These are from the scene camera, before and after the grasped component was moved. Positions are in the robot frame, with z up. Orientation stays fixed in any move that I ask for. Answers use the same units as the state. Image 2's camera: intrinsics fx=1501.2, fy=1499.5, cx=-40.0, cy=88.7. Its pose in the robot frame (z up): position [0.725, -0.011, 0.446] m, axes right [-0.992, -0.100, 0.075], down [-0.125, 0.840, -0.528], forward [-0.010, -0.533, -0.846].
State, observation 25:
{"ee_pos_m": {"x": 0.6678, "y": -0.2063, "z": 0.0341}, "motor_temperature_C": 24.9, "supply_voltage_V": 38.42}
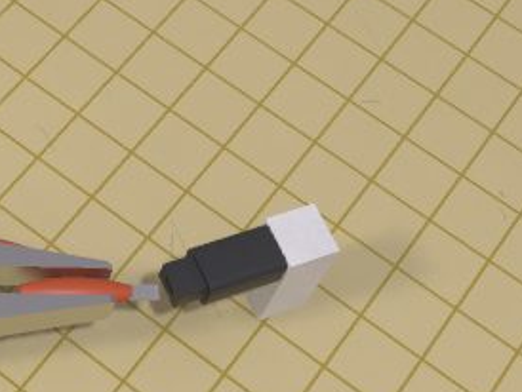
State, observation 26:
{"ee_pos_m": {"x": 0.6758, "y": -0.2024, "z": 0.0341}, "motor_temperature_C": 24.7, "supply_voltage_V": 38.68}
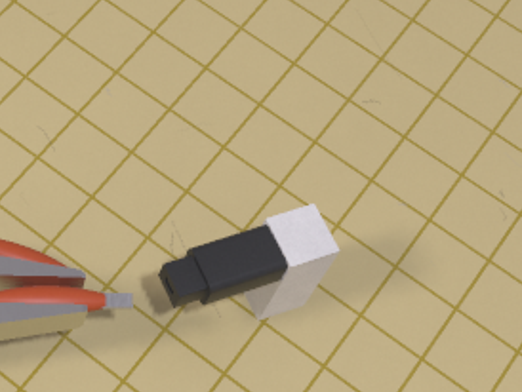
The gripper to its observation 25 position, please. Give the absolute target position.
{"x": 0.6678, "y": -0.2063, "z": 0.0341}
